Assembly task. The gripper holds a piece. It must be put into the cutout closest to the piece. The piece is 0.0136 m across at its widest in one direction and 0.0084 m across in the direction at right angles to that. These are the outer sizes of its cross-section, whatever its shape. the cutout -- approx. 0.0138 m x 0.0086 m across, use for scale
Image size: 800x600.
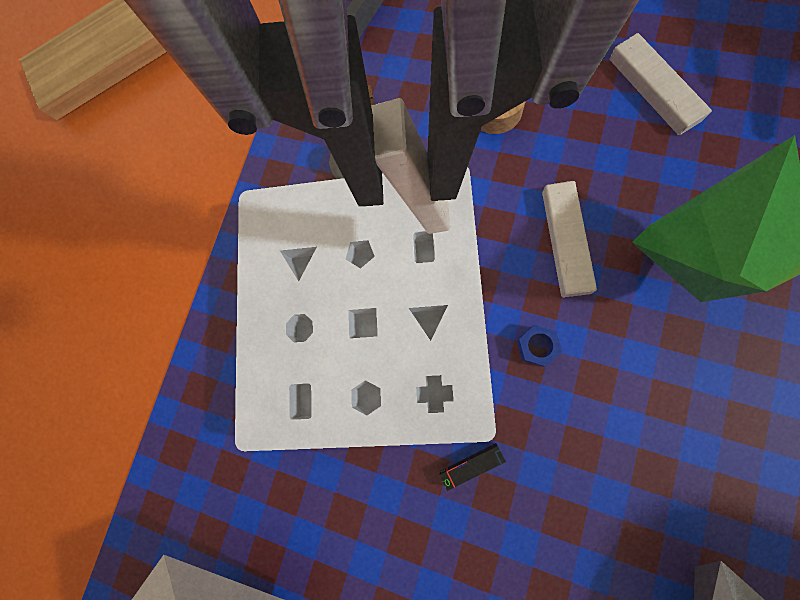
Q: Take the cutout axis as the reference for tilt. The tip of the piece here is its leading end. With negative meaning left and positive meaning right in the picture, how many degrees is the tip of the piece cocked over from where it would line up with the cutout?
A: 10°
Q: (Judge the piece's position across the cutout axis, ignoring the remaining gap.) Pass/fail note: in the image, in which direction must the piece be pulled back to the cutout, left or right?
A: Left
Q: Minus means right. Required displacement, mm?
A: 7 mm
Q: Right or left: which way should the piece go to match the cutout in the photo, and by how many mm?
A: Left, 7 mm
